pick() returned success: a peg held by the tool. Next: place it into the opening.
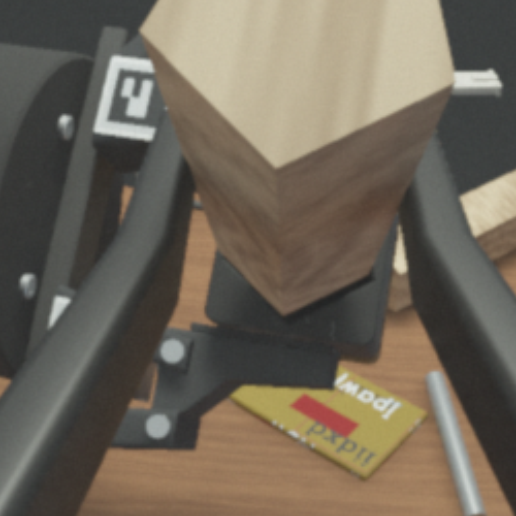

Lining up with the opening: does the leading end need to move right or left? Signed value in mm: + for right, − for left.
0.0

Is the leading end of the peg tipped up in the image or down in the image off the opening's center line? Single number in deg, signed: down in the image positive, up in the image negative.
-1

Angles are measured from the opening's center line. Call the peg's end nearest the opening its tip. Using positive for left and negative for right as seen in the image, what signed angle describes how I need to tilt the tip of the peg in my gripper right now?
-6°

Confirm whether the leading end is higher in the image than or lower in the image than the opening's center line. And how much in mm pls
lower, 0.2 mm

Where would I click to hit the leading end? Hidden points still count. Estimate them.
(296, 237)

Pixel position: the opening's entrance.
(301, 246)

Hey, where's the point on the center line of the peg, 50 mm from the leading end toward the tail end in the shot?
(299, 166)

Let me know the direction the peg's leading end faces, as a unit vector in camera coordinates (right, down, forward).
[-0.01, 0.40, 0.92]

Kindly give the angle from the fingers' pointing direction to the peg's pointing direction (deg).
47 degrees

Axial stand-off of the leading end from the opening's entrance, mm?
Hard to tell when looking along the axis: probably 0 to 13 mm. A side view would settle it.

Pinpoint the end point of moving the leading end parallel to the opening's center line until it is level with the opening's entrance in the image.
(301, 247)

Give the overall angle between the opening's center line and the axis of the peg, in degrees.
6 degrees
